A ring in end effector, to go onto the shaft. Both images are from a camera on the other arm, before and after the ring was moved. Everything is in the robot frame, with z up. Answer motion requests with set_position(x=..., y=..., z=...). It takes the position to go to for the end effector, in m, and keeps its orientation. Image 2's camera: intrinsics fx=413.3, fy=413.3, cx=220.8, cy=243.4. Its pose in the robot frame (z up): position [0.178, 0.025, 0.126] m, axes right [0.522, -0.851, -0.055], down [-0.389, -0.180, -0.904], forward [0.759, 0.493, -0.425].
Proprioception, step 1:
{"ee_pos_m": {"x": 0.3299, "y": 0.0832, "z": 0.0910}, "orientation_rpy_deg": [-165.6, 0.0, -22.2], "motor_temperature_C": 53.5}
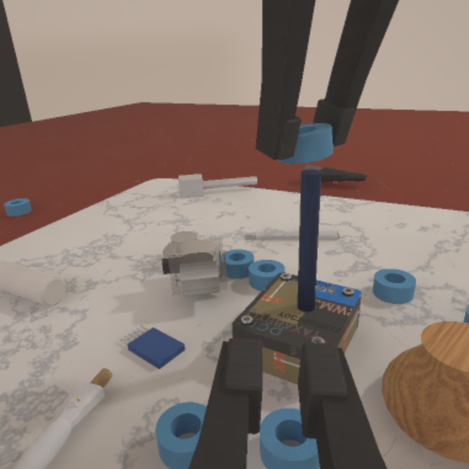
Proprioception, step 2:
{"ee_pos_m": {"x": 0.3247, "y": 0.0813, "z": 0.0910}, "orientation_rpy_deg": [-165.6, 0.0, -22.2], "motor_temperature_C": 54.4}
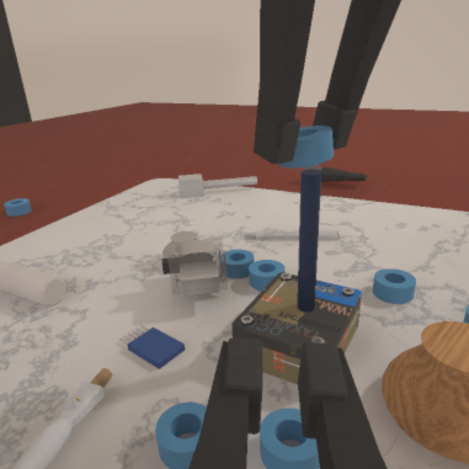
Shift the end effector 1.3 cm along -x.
set_position(x=0.3117, y=0.0813, z=0.0910)
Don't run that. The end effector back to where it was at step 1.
set_position(x=0.3299, y=0.0832, z=0.0910)
